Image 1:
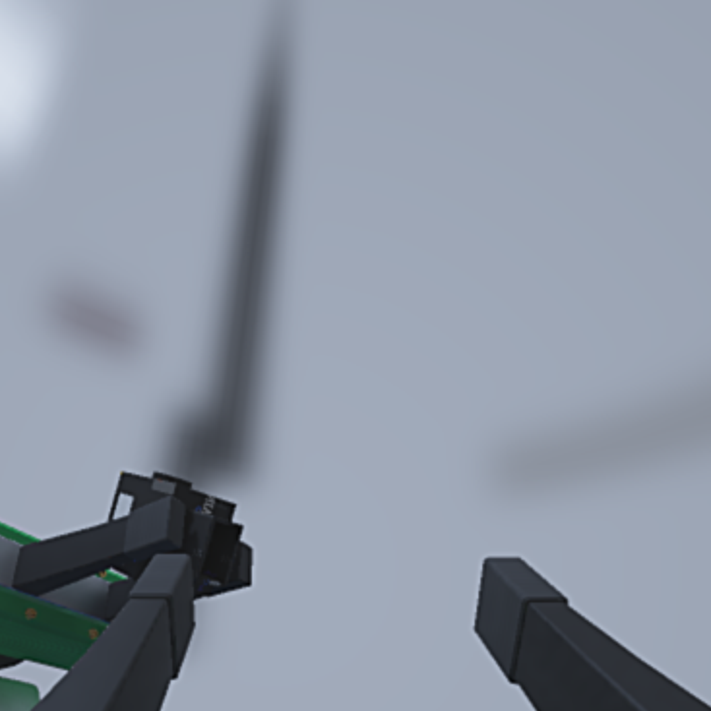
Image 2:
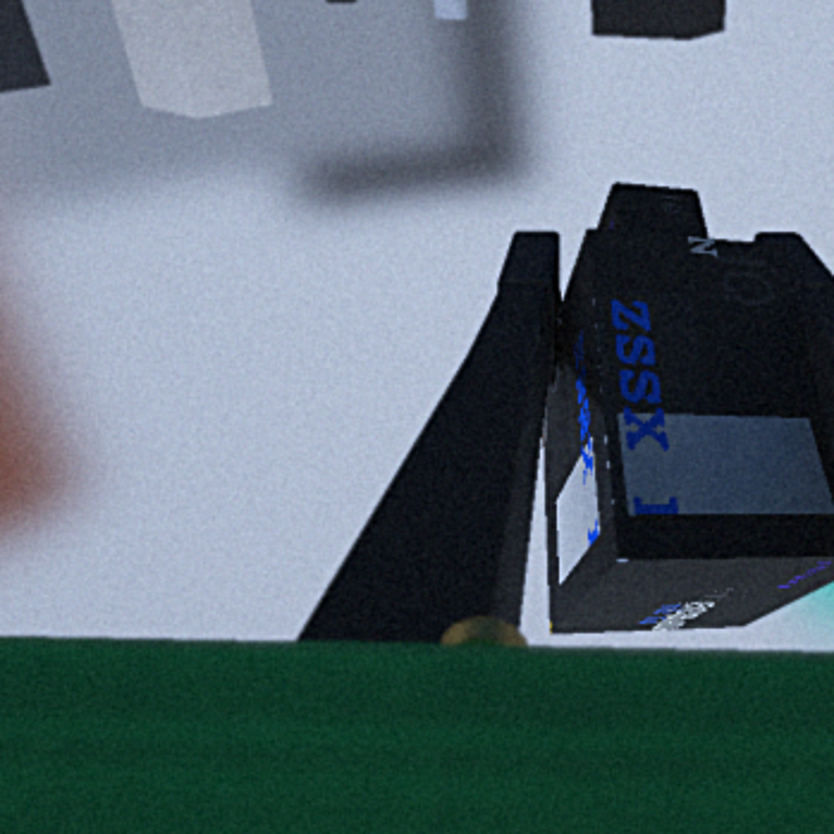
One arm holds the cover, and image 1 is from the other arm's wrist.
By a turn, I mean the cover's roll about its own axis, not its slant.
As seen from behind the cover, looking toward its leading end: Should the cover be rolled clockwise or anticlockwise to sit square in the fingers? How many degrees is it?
Anticlockwise, 13°

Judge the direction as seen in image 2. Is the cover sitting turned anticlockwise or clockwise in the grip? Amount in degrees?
Clockwise, 13°

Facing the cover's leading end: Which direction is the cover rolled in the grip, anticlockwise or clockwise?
Anticlockwise
